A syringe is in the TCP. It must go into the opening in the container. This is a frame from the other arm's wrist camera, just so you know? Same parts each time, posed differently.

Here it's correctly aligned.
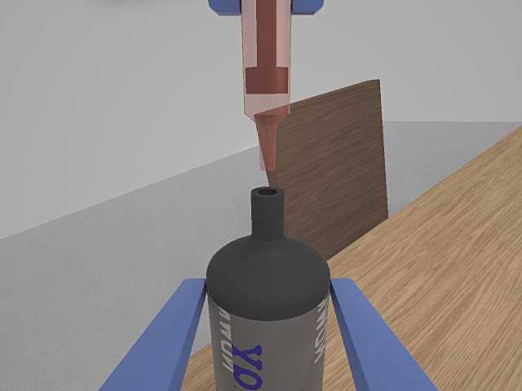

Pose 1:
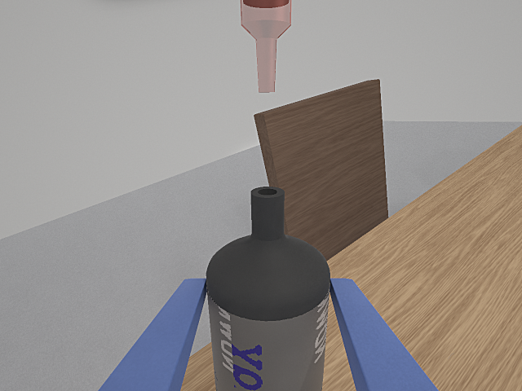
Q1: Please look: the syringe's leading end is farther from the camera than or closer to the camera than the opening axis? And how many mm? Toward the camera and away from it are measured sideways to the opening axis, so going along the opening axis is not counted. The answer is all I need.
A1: 0.0 mm

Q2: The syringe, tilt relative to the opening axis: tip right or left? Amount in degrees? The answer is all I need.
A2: 0 degrees
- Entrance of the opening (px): x=267, y=191
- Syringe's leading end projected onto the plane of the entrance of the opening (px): x=267, y=191
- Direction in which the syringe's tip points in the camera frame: [0.01, 0.95, 0.32]

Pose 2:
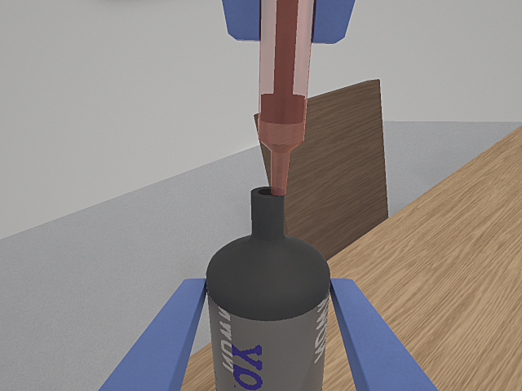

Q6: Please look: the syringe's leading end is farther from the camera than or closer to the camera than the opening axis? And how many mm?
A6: Closer, 1.6 mm

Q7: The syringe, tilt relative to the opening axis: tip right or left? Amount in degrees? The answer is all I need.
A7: Left, 2 degrees
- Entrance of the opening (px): x=267, y=191
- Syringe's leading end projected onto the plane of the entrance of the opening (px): x=278, y=193
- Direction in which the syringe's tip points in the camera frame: [-0.03, 0.93, 0.38]

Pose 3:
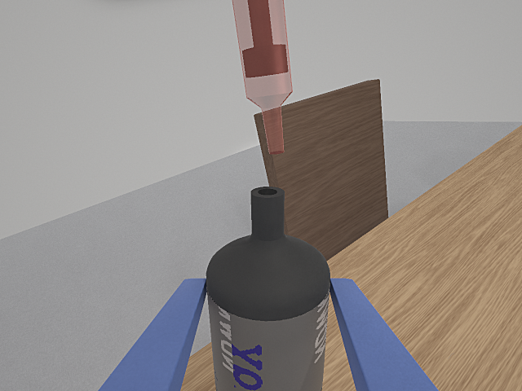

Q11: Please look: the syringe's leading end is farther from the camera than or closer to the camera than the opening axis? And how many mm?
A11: Farther, 0.1 mm

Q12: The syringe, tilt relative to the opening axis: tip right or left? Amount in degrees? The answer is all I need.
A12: Right, 7 degrees
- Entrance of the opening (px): x=267, y=191
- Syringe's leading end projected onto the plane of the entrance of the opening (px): x=276, y=191
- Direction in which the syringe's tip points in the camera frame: [0.13, 0.94, 0.32]
